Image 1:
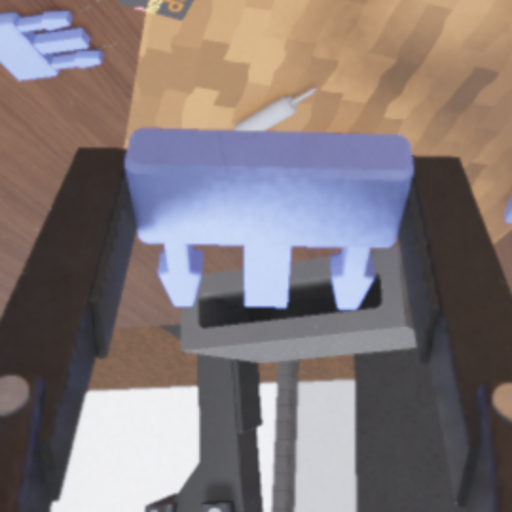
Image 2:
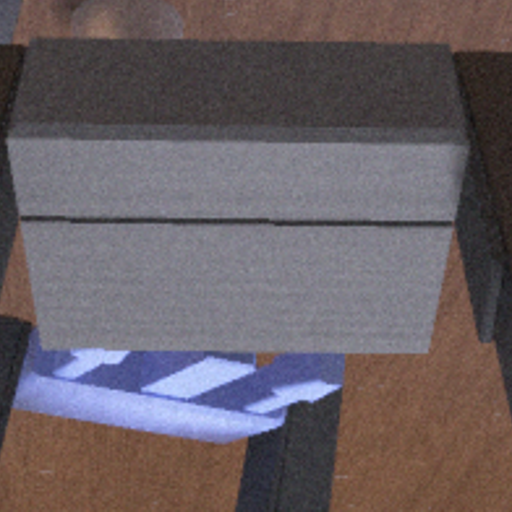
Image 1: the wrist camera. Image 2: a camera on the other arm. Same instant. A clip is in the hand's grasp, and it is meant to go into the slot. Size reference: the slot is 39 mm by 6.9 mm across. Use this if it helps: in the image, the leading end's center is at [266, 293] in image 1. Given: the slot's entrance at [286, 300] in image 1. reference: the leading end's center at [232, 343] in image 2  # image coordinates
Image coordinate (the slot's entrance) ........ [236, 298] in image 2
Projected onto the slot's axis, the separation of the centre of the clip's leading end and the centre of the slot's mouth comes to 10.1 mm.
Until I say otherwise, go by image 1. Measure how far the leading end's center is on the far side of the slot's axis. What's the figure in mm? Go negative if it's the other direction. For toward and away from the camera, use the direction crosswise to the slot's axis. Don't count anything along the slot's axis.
-0.4

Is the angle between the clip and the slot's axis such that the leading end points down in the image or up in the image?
down

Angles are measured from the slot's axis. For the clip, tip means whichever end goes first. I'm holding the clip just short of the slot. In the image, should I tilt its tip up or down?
Up

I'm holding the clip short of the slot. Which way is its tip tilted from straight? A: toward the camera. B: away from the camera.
B

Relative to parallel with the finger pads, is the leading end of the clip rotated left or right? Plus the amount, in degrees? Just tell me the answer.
0°
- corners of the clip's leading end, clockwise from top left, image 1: [176, 278], [356, 282], [358, 309], [172, 305]
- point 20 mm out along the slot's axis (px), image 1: [240, 285]
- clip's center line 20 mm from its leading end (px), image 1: [267, 237]
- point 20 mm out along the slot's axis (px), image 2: [234, 383]
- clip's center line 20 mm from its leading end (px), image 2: [174, 370]
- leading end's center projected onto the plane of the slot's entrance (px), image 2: [233, 299]
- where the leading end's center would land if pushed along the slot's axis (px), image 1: [287, 300]

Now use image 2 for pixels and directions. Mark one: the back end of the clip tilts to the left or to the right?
left

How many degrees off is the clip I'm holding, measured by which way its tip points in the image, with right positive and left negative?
25°
